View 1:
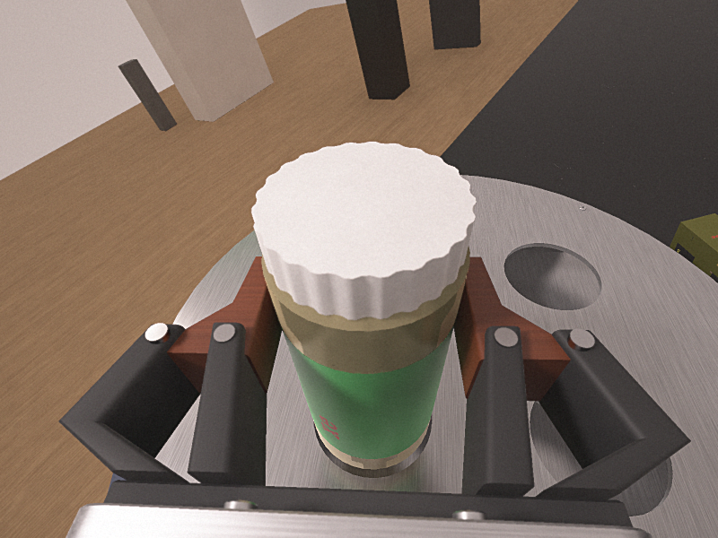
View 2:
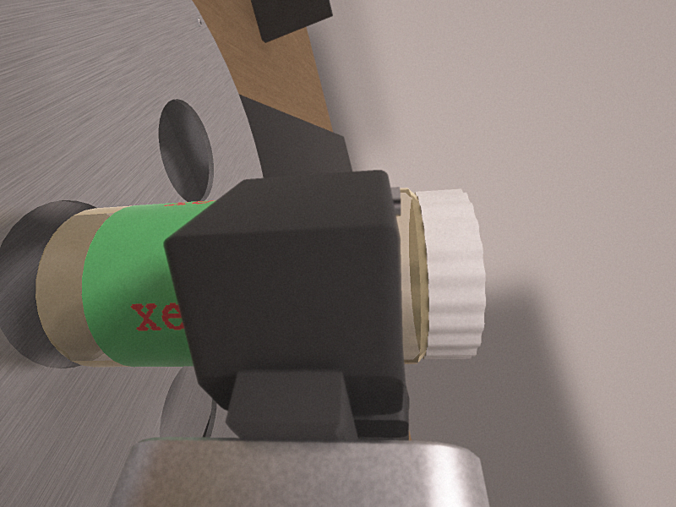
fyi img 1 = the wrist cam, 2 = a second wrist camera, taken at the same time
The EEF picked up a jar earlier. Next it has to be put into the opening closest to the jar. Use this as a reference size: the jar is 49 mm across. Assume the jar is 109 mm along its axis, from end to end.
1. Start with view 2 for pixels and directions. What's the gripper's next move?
It's lined up and straight, so slide it straight in.
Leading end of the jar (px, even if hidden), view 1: (371, 407)
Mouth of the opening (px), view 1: (372, 412)
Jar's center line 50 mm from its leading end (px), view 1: (369, 345)
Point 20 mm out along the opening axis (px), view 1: (371, 392)
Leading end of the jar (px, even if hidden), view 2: (105, 286)
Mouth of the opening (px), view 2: (81, 282)
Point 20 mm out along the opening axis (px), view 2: (138, 280)
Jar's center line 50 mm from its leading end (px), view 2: (257, 280)
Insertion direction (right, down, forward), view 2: [-0.99, 0.05, 0.12]
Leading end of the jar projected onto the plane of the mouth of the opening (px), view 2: (78, 287)
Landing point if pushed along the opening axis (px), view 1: (372, 416)
